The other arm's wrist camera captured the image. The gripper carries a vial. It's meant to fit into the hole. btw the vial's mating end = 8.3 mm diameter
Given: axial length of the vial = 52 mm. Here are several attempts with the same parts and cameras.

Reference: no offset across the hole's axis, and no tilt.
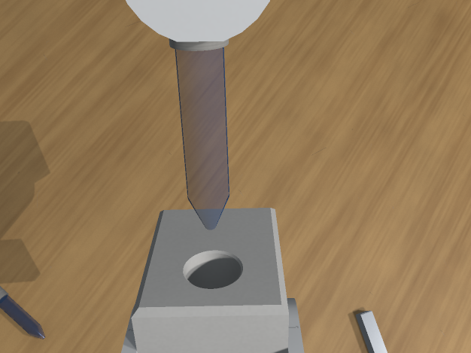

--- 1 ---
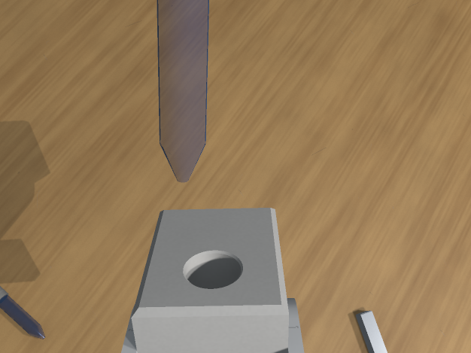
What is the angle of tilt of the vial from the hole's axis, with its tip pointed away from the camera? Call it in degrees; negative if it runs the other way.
-3

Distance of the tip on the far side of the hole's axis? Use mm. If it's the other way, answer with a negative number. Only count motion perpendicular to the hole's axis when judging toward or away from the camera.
-2.6

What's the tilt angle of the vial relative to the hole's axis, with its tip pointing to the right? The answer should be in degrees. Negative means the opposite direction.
-5
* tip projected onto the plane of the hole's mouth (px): (191,278)
